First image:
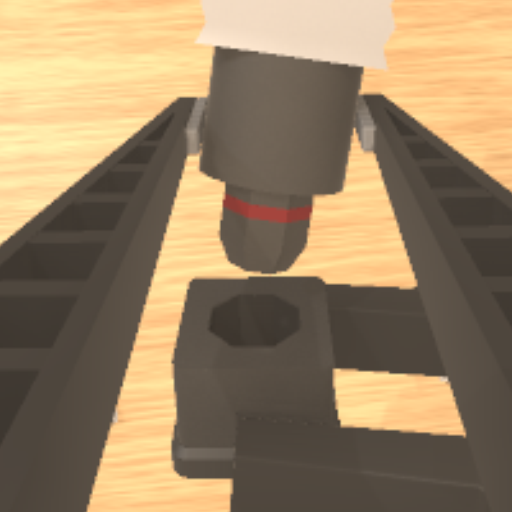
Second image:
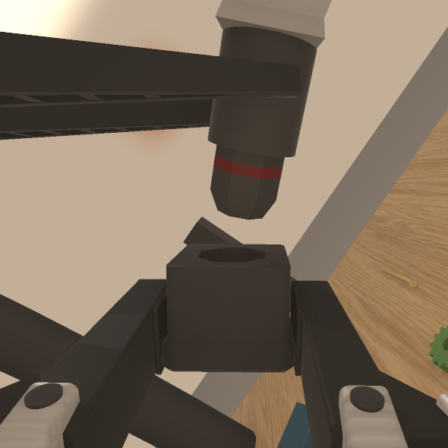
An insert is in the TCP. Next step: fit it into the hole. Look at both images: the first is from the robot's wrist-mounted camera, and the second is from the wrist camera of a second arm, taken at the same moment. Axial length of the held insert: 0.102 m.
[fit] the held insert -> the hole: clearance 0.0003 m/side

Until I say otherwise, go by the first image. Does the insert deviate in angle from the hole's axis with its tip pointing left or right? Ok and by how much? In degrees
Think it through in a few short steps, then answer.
Tip at (258, 261)
30 mm back along its center line: (282, 102)
If it were straight, that would be at (253, 107)
The difference has a component of 29.4 px right
At about 5.76 px/mm, that's 29.4 / 5.76 = 5.1 mm
Its back end leans asin(5.1 / 30) = 10° that way, so its tip points left
Answer: 10° left

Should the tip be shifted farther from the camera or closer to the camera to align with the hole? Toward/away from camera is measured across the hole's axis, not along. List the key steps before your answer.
The first image: tip at (258, 261), hole at (254, 317)
The second image: tip at (240, 211), hole at (232, 254)
Let g be the gap along the axis, d the offset away from the first image's camera, and s the offset to the right in the first image
s ≈ 1.1 mm
In the first image it looks 10.0 mm out along the axis: 0.81 g + 0.59 d = 10.0
In the second image it looks 2.0 mm across the axis (right is positive): 1.0 d - 0.03 s = 2.0
Solving: g = 10.9 mm, d = 2.0 mm
Answer: Closer

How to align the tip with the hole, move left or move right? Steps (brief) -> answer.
Tip at (258, 261), hole at (254, 317)
Gap along the axis ≈ 10.9 mm
Pushed straight in, it lands at (260, 311)
Its miss has a component of 5.9 px right
Scale that way ≈ 5.28 px/mm
Offset = 5.9 / 5.28 = 1.1 mm
Answer: Left

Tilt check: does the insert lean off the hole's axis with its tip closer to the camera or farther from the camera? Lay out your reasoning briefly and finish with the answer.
If it were straight, the insert would be seen about 59° from end-on
It's seen about 69° from end-on
Its back end leans 69 - 59 = 10° farther from the camera, so its tip points closer to the camera
Answer: Closer

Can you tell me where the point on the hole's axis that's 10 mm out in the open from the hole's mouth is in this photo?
(253, 271)

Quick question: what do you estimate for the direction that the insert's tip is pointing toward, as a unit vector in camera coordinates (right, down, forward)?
[-0.14, 0.97, 0.18]

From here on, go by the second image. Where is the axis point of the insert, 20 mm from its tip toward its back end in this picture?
(254, 130)

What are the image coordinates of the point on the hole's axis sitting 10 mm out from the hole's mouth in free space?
(232, 215)

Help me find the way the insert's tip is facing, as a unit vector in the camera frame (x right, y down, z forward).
[-0.18, 0.94, 0.29]

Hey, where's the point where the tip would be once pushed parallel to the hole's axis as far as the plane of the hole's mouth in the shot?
(240, 255)

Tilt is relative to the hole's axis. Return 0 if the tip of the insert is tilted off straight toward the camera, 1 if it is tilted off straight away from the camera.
1
